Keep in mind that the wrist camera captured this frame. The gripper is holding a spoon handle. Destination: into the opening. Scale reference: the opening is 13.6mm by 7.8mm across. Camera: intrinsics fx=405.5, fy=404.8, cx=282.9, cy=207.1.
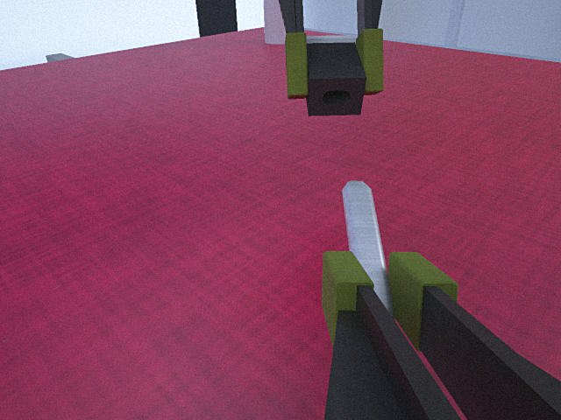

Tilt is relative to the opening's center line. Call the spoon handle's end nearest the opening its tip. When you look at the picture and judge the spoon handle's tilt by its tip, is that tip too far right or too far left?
The tip is too far right.

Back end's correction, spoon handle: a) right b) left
a

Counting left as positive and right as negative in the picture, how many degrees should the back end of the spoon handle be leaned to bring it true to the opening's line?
-2°
